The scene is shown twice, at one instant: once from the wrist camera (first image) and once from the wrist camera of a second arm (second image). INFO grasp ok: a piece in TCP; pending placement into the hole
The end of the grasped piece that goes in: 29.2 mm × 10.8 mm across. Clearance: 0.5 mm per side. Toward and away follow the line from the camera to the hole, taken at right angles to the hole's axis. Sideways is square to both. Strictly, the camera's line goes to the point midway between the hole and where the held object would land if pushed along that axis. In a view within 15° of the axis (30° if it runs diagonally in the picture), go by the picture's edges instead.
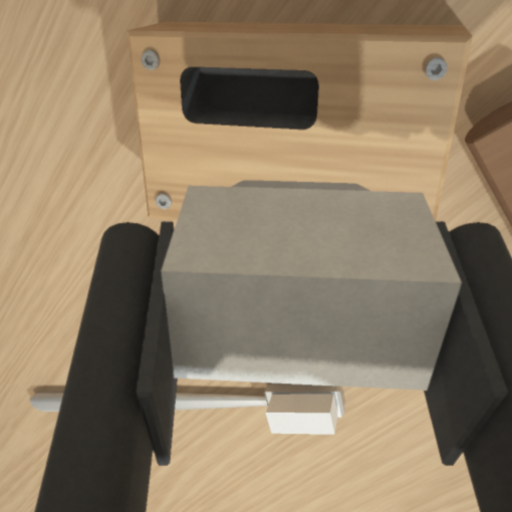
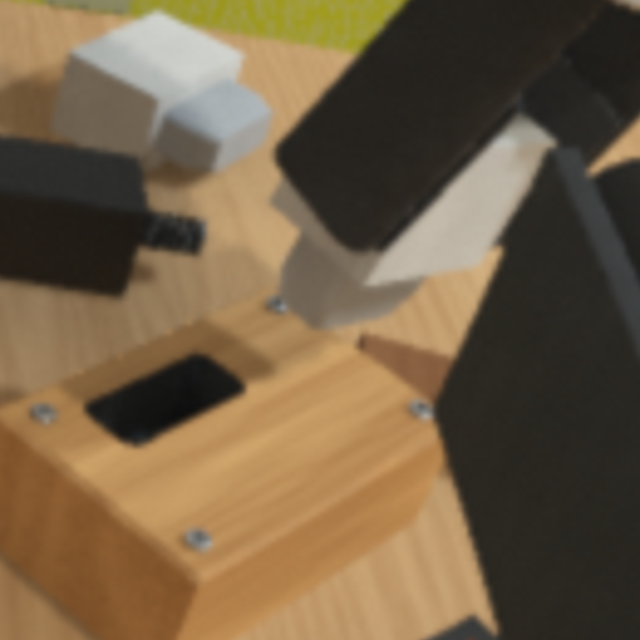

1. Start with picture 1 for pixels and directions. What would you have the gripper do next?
Swing the piece's rear end 11.5 degrees to the left and 6.4 degrees toward the top of the picture, pivoting on its leading end. Move the piece 15.7 mm to the left and 13.6 mm toward the top of the picture. Then push it straight in.
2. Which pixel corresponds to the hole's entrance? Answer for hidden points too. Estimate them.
x=247, y=98
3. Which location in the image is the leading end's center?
x=298, y=203
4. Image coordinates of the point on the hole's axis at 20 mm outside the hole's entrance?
x=219, y=120
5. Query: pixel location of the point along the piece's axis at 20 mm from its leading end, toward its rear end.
x=300, y=263
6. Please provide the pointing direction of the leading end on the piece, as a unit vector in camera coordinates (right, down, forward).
[0.07, -0.62, 0.78]
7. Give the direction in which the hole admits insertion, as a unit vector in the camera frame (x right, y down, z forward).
[0.27, -0.52, 0.81]
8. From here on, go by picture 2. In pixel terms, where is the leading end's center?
x=334, y=305
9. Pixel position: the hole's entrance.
x=167, y=398
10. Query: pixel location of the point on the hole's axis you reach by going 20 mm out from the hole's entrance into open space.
x=201, y=293
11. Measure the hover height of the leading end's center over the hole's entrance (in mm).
21.6 mm
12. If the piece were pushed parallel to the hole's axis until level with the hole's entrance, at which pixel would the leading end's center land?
x=292, y=416
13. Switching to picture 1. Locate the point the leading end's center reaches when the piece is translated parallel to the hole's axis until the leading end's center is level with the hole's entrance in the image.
x=315, y=167
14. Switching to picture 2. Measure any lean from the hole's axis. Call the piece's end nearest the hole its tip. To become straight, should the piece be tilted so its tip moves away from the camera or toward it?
It should be tilted so its tip moves away from the camera.
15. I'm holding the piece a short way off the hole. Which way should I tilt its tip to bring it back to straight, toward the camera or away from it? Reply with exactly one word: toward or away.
away
